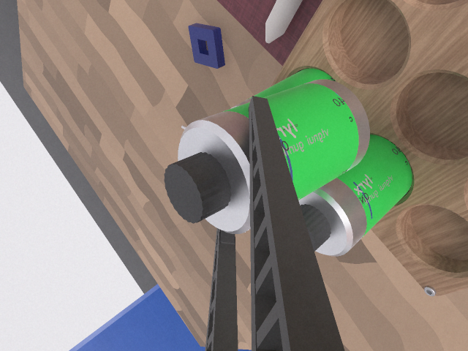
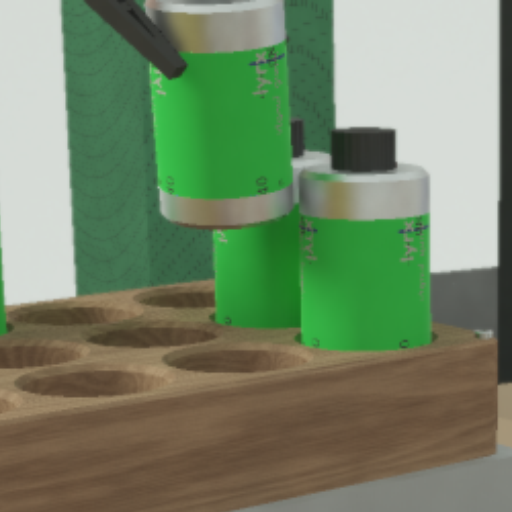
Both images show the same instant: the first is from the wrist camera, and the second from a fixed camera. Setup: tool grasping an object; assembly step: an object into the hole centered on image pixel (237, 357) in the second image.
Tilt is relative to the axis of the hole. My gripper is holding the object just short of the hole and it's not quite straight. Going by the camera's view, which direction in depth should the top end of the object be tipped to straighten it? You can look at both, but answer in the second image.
Away from the camera
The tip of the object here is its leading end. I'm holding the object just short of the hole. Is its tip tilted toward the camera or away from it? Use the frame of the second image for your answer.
Away from the camera.
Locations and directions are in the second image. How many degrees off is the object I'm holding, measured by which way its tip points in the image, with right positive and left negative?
2°
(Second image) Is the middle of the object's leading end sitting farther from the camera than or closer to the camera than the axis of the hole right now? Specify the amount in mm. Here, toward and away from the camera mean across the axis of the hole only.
25 mm farther
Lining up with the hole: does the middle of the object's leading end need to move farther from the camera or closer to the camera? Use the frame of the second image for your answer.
closer
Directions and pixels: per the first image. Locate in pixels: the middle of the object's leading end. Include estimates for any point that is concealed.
x=329, y=125
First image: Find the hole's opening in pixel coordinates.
x=363, y=42
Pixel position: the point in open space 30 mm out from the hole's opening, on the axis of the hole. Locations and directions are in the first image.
x=325, y=63
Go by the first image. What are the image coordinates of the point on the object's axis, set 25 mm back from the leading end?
x=292, y=142
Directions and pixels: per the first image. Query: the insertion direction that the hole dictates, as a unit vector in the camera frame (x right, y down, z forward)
[0.71, -0.47, 0.52]
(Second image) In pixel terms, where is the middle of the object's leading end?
x=228, y=213
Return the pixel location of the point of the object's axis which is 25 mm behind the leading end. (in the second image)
x=223, y=135
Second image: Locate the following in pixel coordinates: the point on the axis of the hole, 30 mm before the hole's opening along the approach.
x=234, y=261
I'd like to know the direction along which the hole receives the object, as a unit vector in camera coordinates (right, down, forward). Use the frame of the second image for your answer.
[0.00, 0.96, 0.27]
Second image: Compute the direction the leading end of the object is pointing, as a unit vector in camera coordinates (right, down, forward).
[0.02, 0.92, 0.40]
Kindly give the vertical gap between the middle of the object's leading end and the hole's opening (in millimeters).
41
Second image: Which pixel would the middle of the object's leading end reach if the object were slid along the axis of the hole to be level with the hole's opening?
x=232, y=341
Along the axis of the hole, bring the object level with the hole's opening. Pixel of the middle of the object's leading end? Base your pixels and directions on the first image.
x=378, y=92
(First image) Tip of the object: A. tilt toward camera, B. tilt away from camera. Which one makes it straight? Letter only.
A
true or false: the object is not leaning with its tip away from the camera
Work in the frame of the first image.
false
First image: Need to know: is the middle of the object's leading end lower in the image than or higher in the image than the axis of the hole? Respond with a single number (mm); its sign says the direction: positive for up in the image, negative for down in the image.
-24
